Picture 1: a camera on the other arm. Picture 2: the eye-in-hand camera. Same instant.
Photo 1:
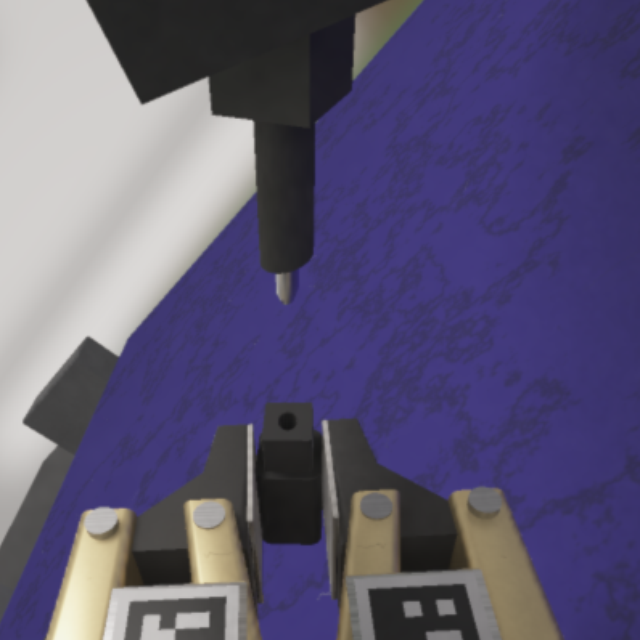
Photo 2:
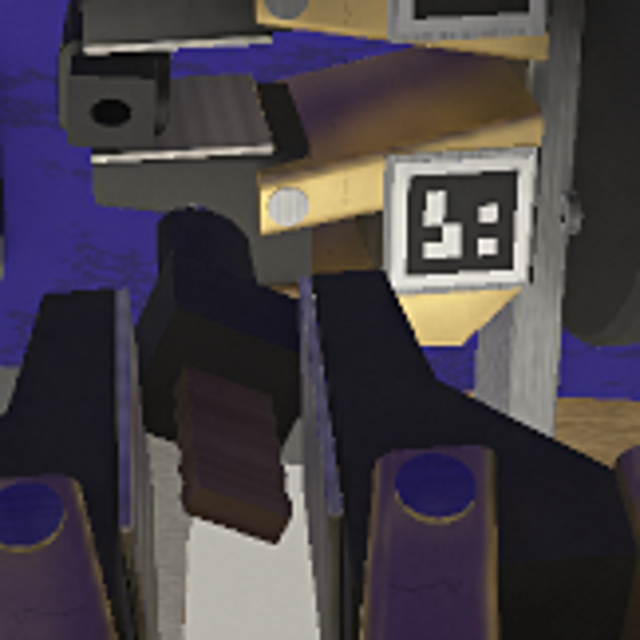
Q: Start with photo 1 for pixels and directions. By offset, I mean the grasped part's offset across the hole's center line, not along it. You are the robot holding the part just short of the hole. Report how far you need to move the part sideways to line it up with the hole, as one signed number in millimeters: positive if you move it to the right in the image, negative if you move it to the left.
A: -0.7 mm
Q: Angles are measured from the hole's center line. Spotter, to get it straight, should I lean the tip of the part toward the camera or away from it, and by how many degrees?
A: Toward the camera, 2°
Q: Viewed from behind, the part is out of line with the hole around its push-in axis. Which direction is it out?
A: Clockwise
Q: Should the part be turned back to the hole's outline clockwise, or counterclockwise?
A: counterclockwise
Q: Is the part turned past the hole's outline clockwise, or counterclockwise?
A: clockwise
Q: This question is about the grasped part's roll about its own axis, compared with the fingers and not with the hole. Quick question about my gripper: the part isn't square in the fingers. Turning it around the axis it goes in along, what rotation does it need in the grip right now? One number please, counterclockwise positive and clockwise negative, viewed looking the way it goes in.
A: 28°
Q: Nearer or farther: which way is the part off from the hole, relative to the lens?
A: Nearer
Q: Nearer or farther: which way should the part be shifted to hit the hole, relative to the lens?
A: Farther
